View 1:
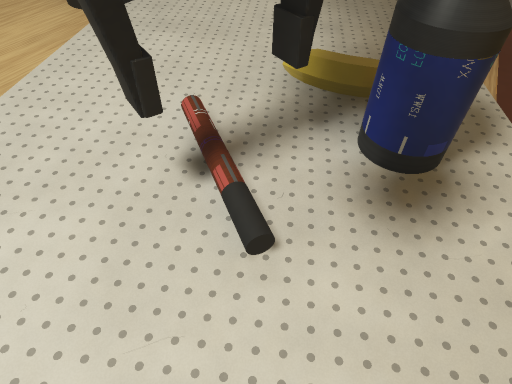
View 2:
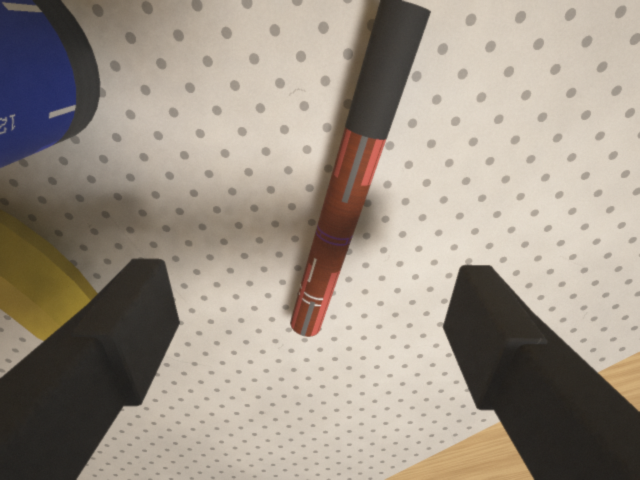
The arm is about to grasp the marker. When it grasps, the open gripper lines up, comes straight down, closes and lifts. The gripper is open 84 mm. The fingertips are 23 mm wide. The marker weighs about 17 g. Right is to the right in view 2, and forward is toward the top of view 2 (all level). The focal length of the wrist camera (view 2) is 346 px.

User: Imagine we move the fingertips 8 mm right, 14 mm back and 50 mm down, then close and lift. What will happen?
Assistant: It's held firmly, and lifts cleanly.
